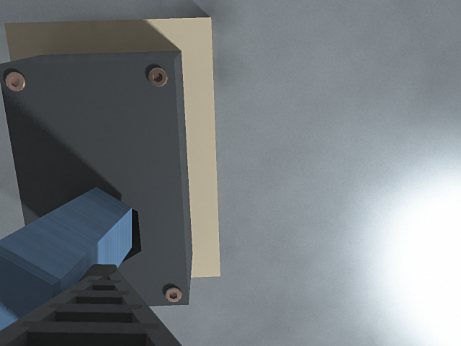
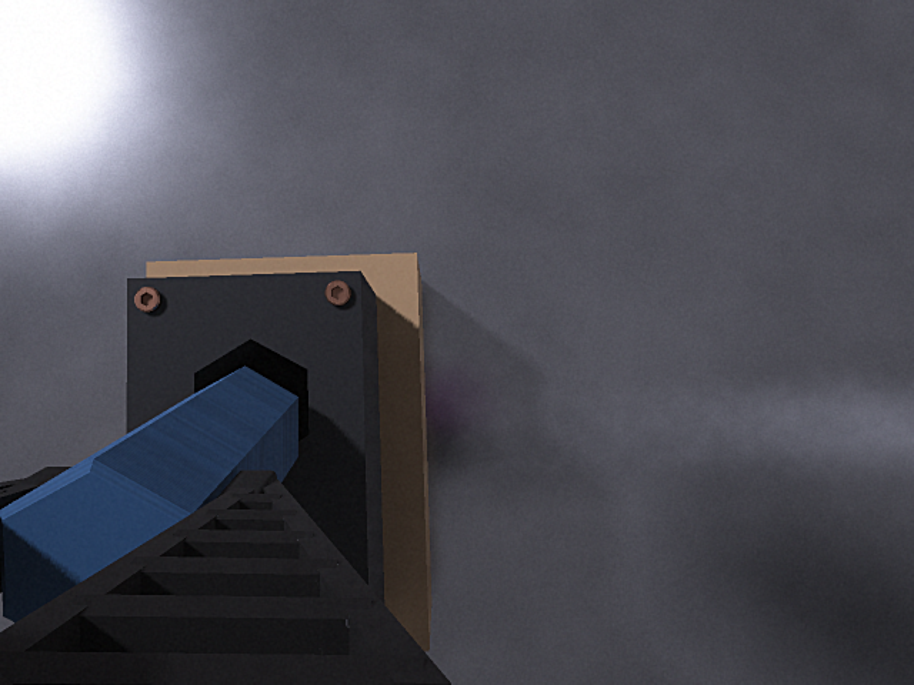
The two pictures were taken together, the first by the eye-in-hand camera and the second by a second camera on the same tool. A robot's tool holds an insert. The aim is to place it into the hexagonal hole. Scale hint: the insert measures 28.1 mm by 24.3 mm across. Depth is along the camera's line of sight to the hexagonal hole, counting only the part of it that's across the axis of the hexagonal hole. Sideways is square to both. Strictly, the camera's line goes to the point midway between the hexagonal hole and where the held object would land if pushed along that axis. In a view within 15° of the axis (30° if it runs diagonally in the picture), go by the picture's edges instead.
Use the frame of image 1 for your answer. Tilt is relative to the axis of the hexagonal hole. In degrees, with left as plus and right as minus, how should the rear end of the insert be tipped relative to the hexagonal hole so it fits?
-6°
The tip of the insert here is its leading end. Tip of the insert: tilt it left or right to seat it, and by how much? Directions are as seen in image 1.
Left by 6°
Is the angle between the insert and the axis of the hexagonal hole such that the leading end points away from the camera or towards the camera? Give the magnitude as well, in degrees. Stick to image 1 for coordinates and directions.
away, 10 degrees
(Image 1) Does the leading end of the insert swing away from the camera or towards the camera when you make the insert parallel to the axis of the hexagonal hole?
towards
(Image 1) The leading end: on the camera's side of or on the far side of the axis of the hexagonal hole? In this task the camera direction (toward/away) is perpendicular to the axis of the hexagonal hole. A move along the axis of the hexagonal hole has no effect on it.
camera's side
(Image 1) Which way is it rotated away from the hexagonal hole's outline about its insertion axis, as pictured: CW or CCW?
CW
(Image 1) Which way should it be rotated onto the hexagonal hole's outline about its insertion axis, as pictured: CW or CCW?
CCW
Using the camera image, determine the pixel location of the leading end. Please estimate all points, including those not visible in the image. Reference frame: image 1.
(97, 226)
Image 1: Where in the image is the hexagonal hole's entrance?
(101, 233)
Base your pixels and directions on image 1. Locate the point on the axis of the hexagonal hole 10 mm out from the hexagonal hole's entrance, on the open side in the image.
(95, 245)
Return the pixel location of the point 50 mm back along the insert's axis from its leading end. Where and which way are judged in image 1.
(46, 270)
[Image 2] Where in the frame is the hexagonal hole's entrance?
(251, 404)
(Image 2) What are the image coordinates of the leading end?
(246, 424)
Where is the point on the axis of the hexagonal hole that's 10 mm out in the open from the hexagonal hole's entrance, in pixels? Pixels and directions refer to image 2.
(239, 404)
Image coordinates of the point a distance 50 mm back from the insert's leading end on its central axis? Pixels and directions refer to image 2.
(170, 496)
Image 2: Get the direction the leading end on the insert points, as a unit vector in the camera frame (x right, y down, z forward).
[-0.02, -0.12, 0.99]
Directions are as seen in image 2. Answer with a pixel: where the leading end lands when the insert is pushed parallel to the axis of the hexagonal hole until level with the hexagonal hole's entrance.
(251, 423)
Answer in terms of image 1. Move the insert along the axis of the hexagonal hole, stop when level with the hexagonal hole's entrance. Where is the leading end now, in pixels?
(100, 221)
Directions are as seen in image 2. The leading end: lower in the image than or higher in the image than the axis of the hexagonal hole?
lower
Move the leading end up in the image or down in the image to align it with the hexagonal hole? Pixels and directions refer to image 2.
up
